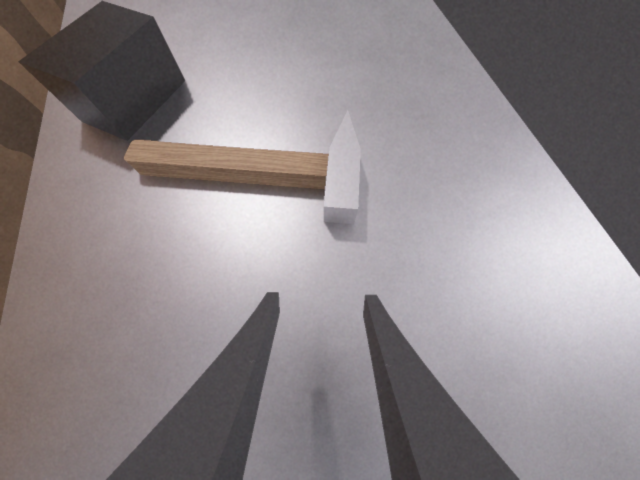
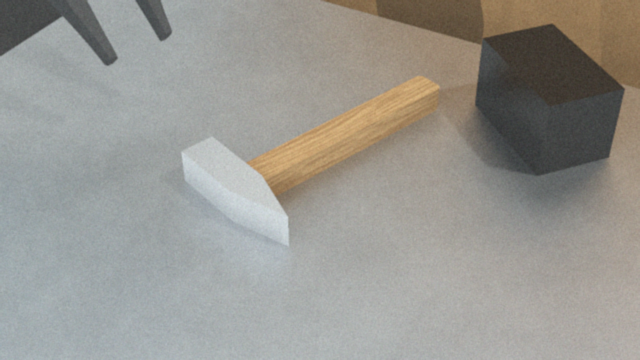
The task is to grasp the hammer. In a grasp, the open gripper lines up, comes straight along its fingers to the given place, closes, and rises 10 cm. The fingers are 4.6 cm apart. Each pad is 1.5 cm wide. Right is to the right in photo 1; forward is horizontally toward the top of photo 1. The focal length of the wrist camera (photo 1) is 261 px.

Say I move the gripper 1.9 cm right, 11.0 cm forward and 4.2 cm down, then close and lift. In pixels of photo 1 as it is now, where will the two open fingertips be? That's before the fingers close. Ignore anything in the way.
[315, 180] and [369, 181]

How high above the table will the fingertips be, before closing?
2.5 cm

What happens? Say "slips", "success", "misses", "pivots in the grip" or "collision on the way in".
success
